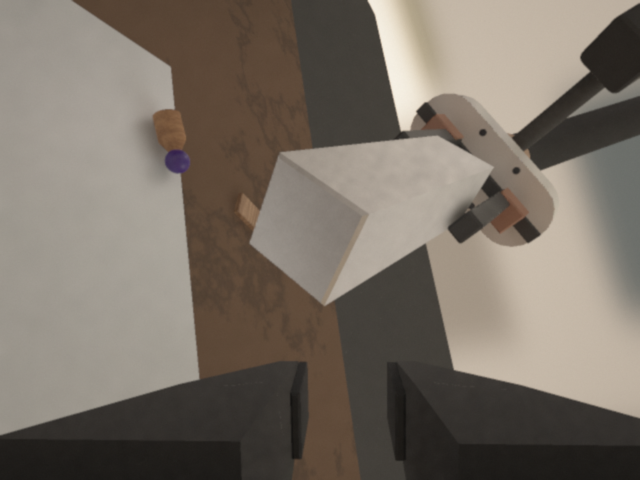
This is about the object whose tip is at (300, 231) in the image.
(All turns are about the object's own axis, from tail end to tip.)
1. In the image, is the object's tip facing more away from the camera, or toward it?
toward

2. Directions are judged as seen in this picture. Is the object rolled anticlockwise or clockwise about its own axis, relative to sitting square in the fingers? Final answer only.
anticlockwise

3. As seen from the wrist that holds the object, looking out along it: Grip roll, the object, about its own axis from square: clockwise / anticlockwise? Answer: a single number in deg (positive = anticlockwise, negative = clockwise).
-19.5

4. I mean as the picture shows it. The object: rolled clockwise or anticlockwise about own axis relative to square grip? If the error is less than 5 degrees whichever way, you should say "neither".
anticlockwise
